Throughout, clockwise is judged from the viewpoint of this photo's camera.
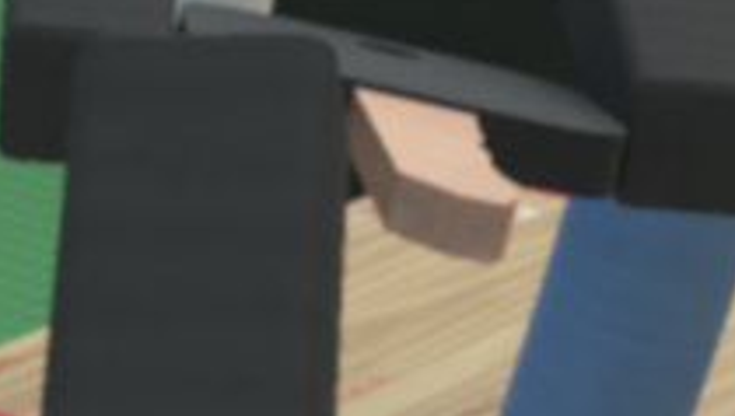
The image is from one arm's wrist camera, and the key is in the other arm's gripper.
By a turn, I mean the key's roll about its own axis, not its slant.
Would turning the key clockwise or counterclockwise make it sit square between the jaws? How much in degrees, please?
8° counterclockwise
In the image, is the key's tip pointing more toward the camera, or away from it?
toward
